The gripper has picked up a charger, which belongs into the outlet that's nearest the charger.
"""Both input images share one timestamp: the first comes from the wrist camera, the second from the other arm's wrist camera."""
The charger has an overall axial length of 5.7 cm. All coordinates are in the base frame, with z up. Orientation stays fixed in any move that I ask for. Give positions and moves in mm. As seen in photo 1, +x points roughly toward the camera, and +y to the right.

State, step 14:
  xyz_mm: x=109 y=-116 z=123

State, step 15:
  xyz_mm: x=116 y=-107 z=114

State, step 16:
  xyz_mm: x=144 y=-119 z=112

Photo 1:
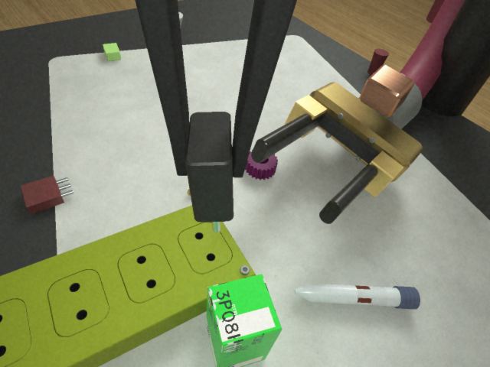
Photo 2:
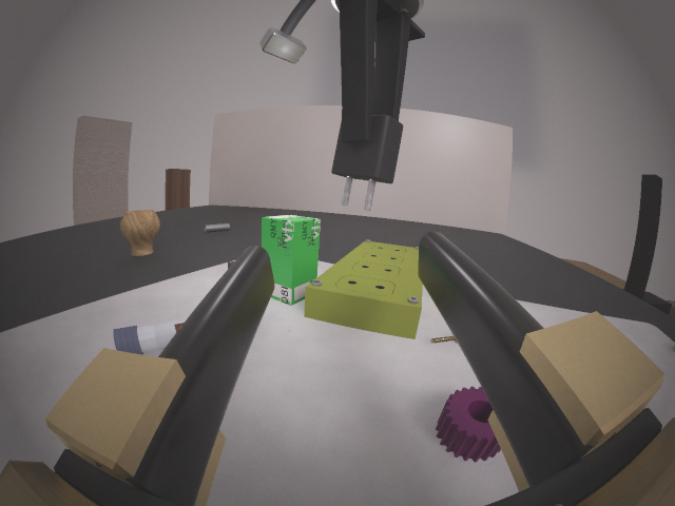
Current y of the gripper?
-119 mm
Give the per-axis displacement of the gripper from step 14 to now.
x=35 y=-3 z=-11
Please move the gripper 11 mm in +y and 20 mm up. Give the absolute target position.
x=144 y=-108 z=132
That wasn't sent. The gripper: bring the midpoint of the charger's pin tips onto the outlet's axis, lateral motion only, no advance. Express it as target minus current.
x=-10 y=-7 z=0
